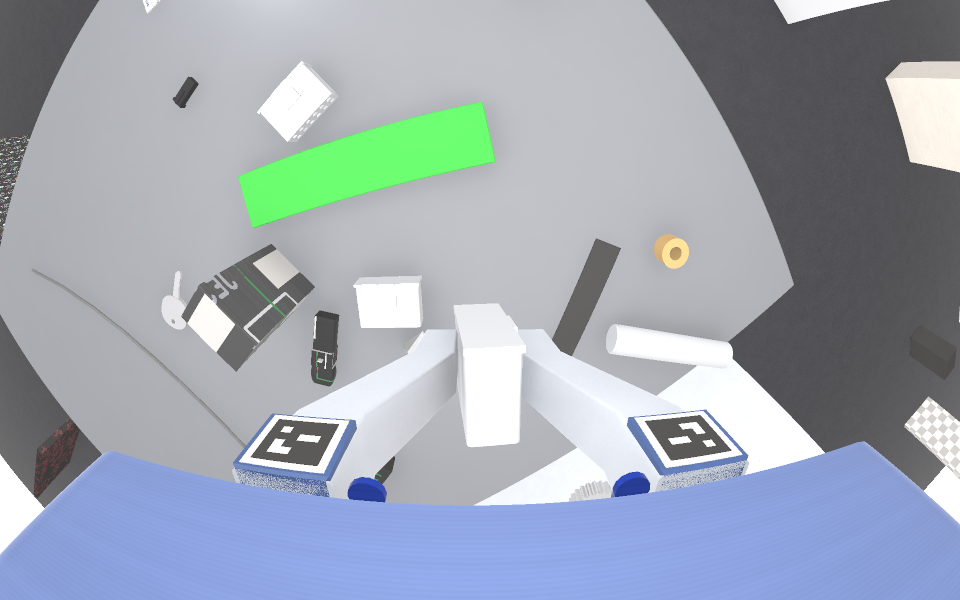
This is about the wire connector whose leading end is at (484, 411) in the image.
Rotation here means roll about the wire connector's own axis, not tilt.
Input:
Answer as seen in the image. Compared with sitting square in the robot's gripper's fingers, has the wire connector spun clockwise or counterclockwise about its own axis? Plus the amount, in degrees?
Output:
counterclockwise, 6°
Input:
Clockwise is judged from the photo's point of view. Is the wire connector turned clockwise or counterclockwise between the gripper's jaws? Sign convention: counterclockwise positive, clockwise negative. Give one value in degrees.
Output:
6
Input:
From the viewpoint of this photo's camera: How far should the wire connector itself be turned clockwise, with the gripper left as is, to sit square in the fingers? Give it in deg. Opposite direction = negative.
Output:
6
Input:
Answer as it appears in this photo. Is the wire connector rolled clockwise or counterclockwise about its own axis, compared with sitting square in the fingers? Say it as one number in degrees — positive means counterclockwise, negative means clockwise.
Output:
6
